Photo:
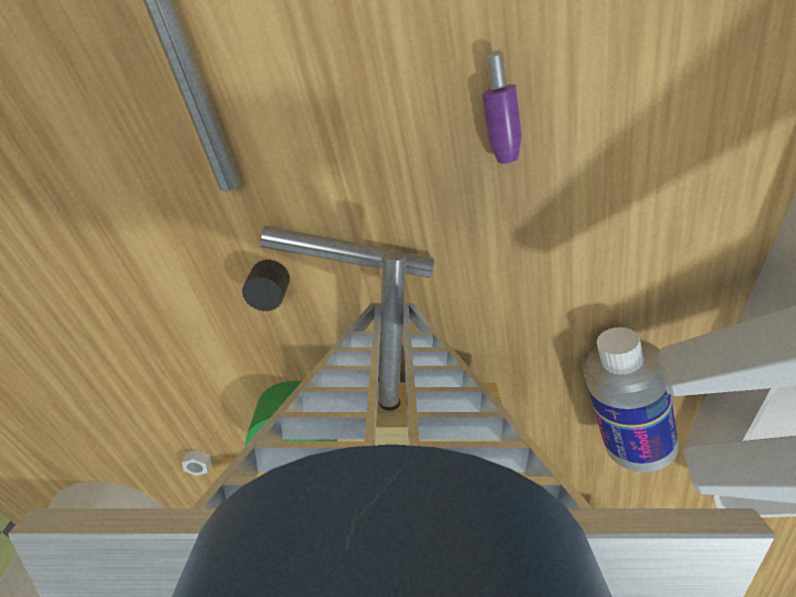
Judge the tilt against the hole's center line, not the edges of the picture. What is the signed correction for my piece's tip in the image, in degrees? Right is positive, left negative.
2°

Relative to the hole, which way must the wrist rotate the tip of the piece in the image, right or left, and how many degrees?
Right, 2 degrees

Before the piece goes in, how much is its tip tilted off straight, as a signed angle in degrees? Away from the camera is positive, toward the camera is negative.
-2°
